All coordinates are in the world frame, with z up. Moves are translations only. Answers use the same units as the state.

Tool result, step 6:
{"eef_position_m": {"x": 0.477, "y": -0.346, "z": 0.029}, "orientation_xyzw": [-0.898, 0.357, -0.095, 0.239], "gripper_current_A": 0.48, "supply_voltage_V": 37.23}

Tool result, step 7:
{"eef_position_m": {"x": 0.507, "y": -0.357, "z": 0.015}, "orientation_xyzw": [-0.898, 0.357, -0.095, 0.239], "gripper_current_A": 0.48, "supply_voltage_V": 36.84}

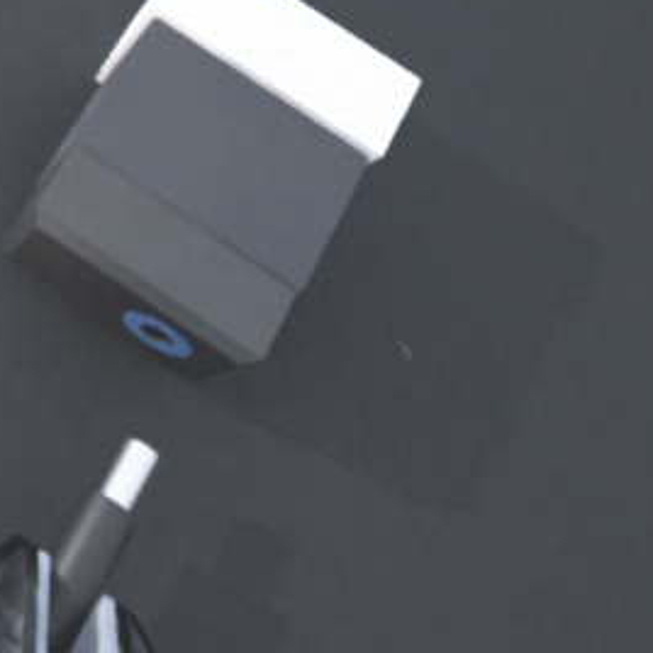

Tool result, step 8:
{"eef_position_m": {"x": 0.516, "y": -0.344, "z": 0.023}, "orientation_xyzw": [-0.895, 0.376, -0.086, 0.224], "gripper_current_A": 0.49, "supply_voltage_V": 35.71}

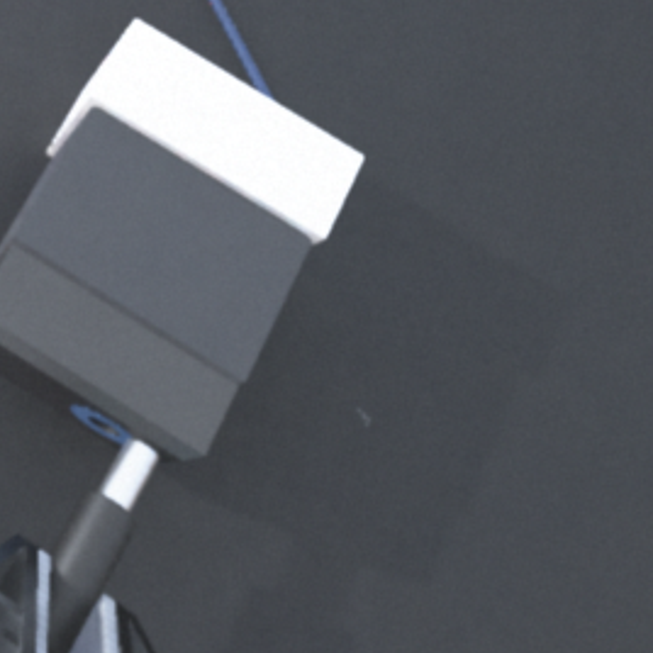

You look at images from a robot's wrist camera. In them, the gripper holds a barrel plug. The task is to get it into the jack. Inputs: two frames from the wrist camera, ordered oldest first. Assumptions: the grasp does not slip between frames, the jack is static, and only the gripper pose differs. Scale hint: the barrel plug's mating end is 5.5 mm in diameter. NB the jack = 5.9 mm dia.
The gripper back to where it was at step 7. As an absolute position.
{"x": 0.507, "y": -0.357, "z": 0.015}
